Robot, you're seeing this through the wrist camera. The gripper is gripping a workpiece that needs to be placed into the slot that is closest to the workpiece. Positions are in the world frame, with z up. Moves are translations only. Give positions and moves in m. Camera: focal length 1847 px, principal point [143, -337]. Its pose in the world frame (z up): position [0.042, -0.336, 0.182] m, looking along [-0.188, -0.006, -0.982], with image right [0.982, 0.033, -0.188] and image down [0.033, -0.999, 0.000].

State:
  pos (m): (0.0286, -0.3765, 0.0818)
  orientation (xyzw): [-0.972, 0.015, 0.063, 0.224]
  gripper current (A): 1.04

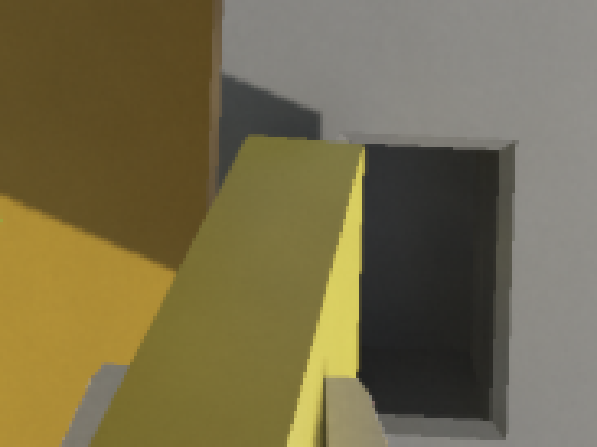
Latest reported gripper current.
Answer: 1.04 A
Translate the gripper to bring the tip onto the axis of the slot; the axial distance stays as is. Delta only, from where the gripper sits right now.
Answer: (0.0088, -0.0024, -0.0011)
